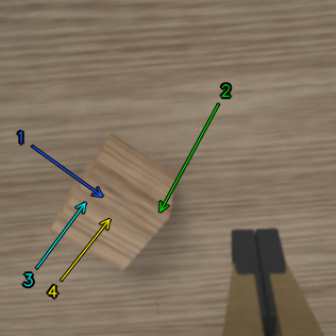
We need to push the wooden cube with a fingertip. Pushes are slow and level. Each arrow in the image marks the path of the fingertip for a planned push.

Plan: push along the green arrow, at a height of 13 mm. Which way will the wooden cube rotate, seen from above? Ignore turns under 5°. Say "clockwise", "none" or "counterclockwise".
clockwise
